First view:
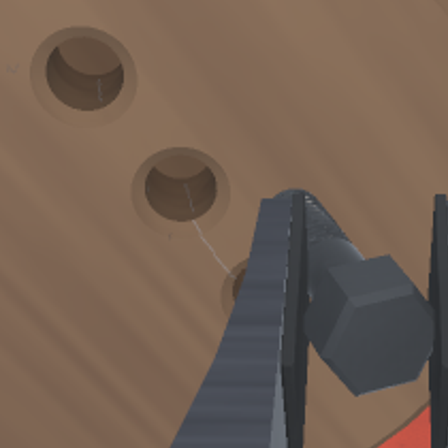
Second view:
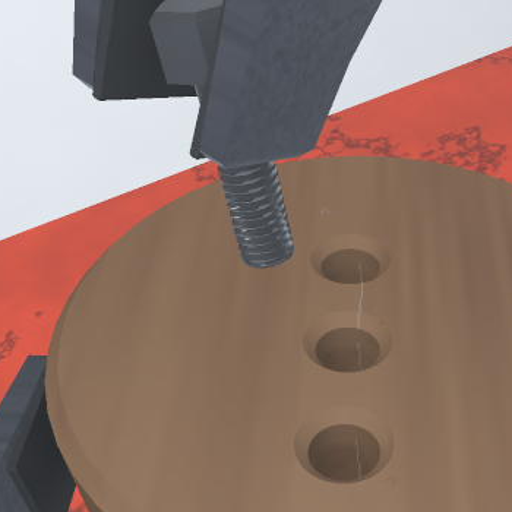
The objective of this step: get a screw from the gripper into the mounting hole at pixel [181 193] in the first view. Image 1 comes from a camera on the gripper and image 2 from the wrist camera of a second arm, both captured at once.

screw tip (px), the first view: (291, 215)
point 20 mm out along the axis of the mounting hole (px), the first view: (183, 280)
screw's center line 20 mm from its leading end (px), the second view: (220, 62)
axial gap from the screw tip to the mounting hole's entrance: 7 mm
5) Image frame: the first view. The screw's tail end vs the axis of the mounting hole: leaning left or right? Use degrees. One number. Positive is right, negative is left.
12
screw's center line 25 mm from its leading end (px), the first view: (385, 342)
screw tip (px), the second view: (268, 255)
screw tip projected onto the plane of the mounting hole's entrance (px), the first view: (285, 188)
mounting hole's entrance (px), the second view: (347, 340)
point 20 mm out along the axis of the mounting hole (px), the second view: (345, 180)
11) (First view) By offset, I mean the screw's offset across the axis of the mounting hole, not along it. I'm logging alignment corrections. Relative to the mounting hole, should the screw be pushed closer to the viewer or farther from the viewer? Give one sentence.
It should be pushed closer to the viewer.
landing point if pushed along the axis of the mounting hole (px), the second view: (273, 304)
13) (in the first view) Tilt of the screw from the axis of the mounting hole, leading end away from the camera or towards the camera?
towards
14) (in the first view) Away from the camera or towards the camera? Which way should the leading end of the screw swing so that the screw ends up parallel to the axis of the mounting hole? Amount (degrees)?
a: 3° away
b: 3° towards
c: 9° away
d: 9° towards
a
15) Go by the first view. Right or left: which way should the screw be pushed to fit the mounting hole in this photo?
It should be pushed to the left.
